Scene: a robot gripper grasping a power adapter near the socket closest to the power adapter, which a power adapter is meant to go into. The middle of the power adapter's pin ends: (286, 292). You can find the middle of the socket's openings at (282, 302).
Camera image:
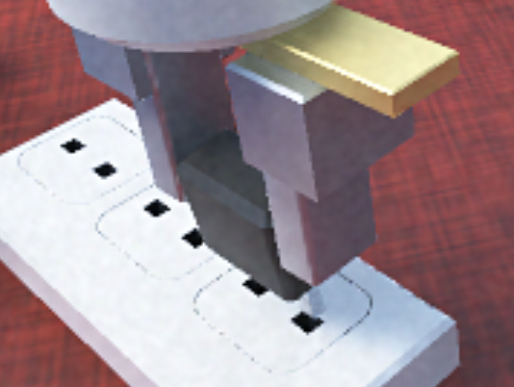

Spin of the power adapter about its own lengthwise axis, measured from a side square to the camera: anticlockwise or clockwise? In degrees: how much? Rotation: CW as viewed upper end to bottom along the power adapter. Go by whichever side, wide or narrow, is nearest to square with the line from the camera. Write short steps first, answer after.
Across its bottom, its midline runs from (280, 296) to (291, 287)
Square to the camera, that would run from (279, 294) to (292, 289)
So it's rolled about 29° anticlockwise
Answer: 29° anticlockwise
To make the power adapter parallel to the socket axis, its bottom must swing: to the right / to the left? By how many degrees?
4° left
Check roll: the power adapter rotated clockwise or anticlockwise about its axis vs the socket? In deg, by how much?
3° anticlockwise
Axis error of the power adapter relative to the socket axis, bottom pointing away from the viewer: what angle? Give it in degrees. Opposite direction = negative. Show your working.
Bottom at (286, 292)
30 mm back along its center line: (262, 220)
If it were straight, that would be at (267, 211)
The difference has a component of 6.4 px toward the viewer
At about 2.4 px/mm, that's 6.4 / 2.4 = 2.7 mm
Its upper end leans asin(2.7 / 30) = 5° that way, so its bottom points away from the viewer
Answer: 5
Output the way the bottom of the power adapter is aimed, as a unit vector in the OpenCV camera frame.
[0.09, 0.75, 0.65]
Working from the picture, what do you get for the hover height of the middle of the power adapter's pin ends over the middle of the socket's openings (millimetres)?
2.4
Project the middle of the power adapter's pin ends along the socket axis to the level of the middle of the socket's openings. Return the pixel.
(287, 298)
